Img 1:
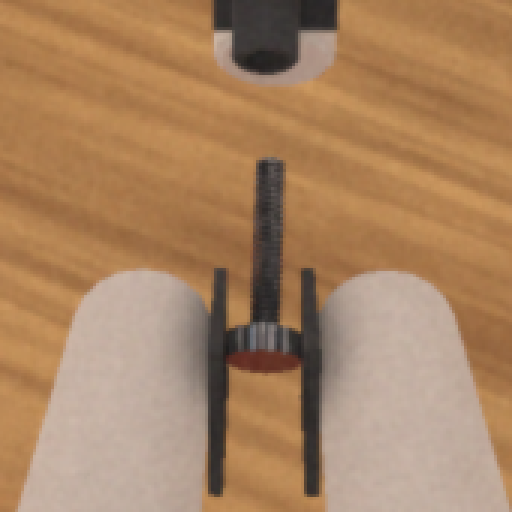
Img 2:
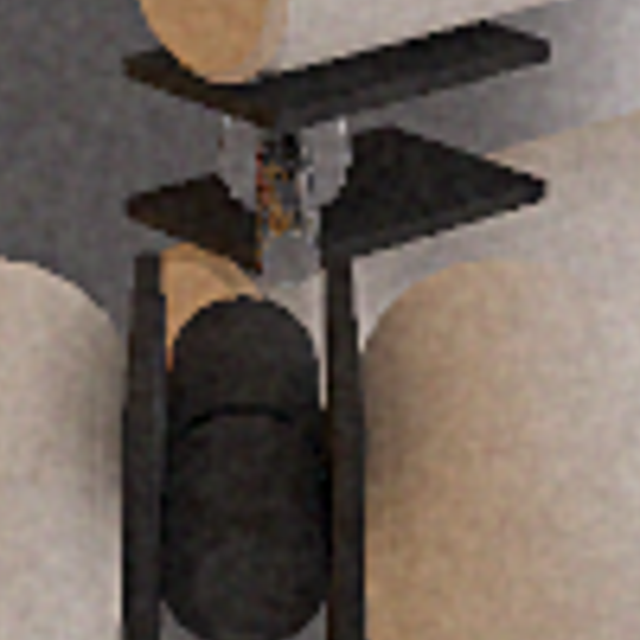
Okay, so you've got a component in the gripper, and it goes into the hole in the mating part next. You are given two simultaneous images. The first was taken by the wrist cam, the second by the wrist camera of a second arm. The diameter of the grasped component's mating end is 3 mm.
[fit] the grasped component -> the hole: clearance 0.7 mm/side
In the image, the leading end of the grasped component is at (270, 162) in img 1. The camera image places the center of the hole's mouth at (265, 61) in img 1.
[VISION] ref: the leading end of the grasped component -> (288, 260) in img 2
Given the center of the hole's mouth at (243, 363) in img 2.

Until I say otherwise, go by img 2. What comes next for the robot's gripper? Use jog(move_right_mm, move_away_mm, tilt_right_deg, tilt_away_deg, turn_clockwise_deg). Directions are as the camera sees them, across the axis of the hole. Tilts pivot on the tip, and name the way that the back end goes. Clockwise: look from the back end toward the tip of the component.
jog(-2.2, 0.6, 0, -1, 0)
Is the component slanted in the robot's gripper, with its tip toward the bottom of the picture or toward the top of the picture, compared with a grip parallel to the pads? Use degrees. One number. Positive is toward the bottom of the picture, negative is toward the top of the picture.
-2
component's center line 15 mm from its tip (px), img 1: (265, 311)
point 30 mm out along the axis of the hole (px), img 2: (243, 157)
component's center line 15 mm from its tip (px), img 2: (284, 169)
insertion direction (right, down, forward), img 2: [-0.01, 0.24, -0.97]
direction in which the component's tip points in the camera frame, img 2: [-0.01, 0.22, -0.98]
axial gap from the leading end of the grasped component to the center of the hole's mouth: 12 mm
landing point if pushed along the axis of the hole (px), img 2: (291, 350)
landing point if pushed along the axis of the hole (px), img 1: (271, 51)
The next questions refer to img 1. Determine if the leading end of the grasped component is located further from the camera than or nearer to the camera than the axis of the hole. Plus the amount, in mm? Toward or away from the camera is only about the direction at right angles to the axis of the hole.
nearer, 2 mm
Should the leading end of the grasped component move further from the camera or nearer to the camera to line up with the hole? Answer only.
further
